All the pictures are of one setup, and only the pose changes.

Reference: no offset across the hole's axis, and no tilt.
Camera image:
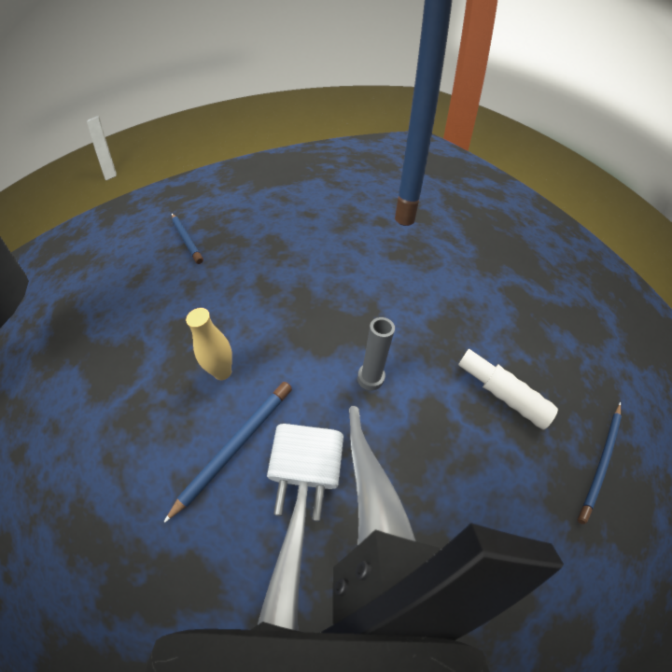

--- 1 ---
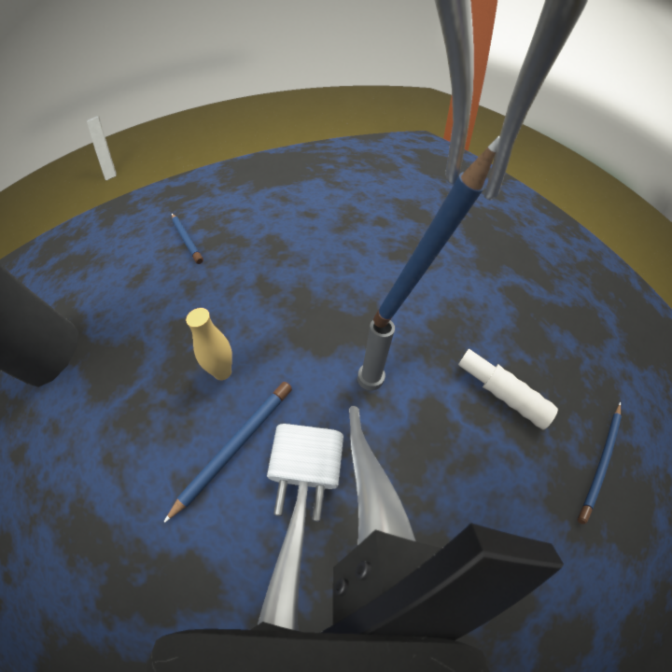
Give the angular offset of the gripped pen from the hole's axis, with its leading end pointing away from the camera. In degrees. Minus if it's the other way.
14.3
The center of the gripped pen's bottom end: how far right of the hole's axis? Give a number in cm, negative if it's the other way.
-0.2
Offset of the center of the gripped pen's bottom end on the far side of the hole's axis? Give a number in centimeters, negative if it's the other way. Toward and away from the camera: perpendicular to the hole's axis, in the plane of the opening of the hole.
0.1
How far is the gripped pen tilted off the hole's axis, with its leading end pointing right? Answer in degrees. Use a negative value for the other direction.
-10.7
